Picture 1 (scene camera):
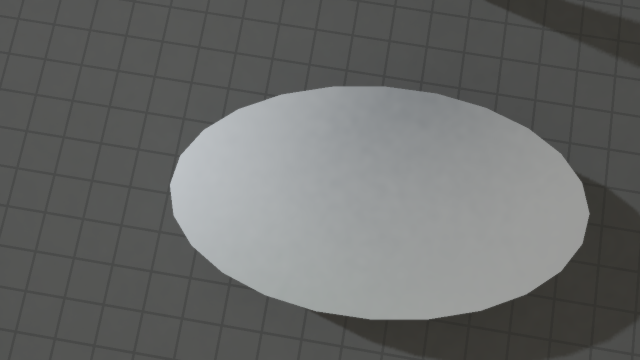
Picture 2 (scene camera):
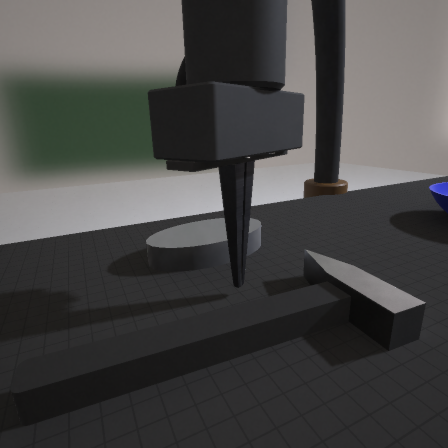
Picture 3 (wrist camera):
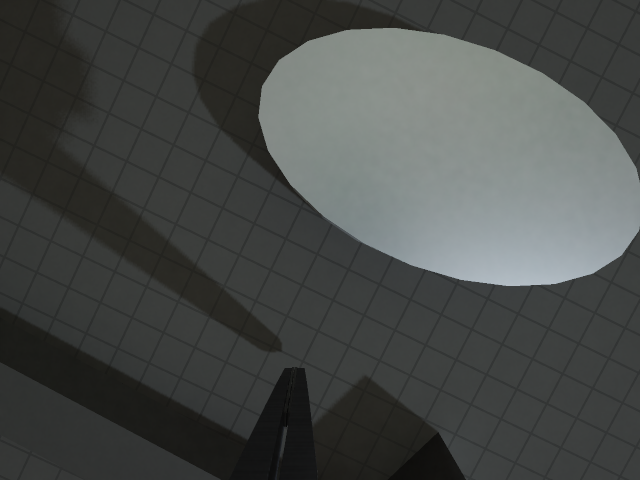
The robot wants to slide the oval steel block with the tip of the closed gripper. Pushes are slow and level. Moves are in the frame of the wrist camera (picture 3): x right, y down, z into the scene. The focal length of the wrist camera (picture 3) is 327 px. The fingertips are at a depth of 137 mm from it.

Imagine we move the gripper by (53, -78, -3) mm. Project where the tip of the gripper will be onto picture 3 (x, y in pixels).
(423, 183)

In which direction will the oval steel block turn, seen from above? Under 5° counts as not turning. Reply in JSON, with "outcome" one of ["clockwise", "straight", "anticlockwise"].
{"outcome": "straight"}

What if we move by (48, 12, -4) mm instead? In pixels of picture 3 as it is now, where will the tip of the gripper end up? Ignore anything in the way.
(412, 406)

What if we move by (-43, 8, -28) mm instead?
(158, 429)

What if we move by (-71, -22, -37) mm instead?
(54, 348)

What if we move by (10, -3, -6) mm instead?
(318, 370)

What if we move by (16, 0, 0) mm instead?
(333, 372)
